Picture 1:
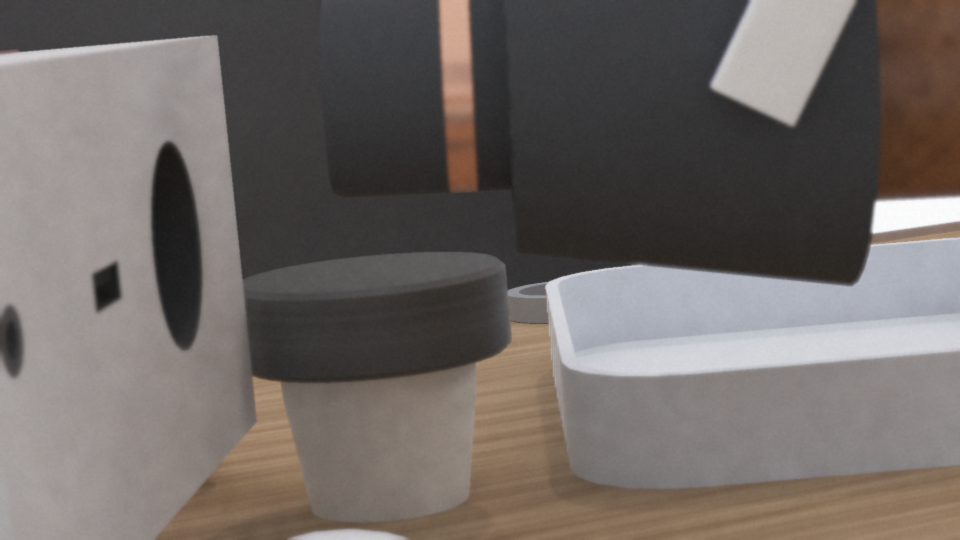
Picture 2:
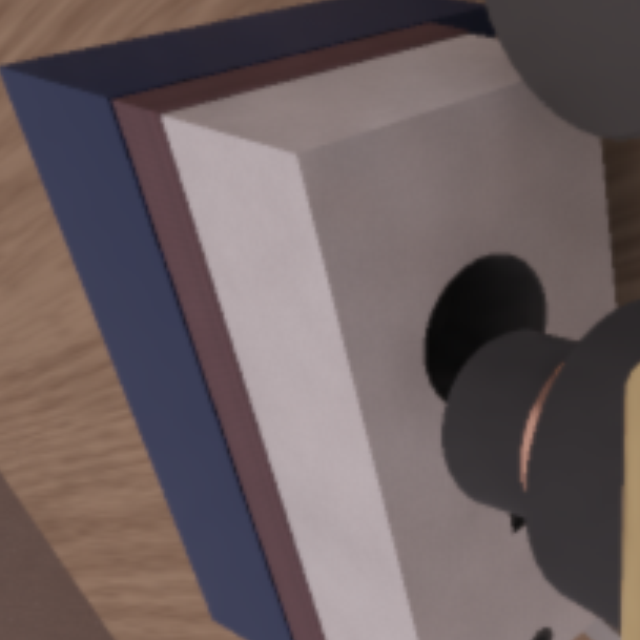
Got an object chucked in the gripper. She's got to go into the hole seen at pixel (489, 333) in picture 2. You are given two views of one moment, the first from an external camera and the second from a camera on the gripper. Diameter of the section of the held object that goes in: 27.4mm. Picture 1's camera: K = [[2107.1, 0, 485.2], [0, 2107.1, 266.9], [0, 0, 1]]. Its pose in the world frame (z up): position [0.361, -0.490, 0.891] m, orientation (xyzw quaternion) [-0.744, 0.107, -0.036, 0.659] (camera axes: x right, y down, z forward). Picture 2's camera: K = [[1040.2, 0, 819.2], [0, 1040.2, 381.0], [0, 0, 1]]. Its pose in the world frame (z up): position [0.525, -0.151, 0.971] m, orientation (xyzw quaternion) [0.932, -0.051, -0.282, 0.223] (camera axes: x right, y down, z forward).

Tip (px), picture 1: [329, 96]
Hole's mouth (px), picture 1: [177, 246]
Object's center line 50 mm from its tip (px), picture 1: [699, 78]
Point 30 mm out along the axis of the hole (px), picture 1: [395, 228]
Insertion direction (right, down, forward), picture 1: [-0.99, 0.08, 0.09]
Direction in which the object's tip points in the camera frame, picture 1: [-1.00, 0.05, 0.00]
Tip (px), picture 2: [507, 416]
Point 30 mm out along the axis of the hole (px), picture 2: [623, 381]
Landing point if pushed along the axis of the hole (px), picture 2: [404, 375]
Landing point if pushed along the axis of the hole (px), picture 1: [164, 110]

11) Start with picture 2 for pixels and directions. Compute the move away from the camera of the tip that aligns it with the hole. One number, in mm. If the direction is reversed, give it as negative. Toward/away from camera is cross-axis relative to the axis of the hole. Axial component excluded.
14.4

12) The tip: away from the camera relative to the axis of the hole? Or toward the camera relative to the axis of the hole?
Toward

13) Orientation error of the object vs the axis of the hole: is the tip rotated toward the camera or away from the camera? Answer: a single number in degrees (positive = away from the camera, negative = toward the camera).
1

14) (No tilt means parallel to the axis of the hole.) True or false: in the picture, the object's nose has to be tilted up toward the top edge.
True

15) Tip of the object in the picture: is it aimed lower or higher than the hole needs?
lower

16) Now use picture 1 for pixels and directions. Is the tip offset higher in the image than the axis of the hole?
Yes
